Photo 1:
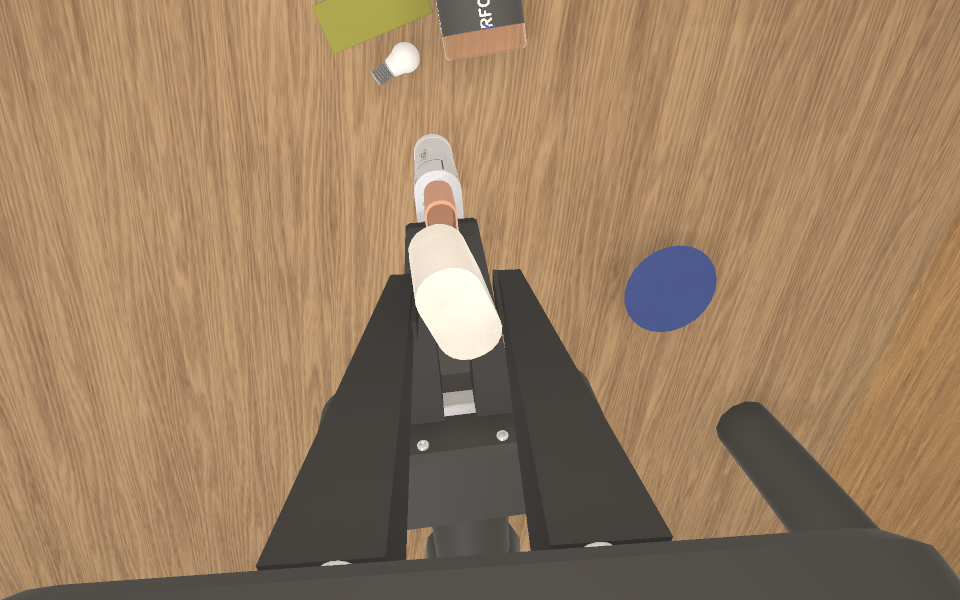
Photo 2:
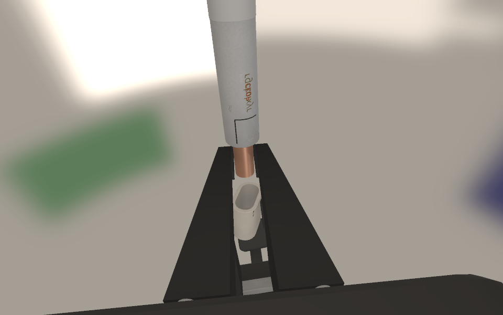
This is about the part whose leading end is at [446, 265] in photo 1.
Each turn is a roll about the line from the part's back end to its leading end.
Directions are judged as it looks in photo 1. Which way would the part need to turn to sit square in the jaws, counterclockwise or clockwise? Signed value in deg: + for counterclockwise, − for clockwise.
-23

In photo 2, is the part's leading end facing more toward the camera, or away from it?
Toward

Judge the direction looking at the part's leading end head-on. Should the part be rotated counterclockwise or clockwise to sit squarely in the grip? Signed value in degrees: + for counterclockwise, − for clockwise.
23
